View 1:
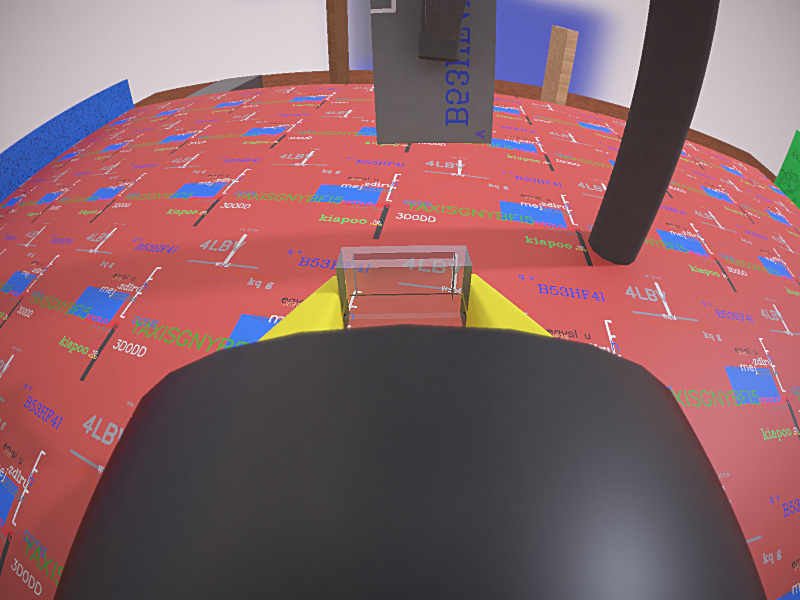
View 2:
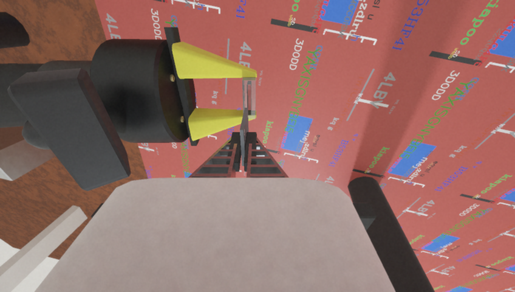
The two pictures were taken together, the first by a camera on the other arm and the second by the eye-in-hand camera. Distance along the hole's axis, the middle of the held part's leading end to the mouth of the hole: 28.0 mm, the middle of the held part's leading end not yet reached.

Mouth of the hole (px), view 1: x=403, y=255
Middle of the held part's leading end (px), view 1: x=434, y=142
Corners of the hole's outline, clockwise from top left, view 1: x=353, y=253, x=454, y=252, x=455, y=258, x=352, y=260
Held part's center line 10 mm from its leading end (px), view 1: x=434, y=95
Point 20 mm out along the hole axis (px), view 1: x=402, y=177
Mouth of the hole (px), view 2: x=249, y=100
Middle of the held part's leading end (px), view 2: x=246, y=123
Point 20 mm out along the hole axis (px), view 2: x=247, y=110
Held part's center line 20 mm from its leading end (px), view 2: x=244, y=138
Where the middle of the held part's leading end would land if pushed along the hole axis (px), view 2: x=248, y=108
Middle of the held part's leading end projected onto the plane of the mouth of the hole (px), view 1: x=431, y=256
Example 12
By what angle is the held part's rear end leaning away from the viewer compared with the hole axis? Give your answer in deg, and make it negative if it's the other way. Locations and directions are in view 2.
0
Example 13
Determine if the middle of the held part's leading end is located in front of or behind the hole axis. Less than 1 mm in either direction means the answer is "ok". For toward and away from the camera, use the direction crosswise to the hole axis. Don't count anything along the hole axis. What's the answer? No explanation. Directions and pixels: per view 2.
Behind
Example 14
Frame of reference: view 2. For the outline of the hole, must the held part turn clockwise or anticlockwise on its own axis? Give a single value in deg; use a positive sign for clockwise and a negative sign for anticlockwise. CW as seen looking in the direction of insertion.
1
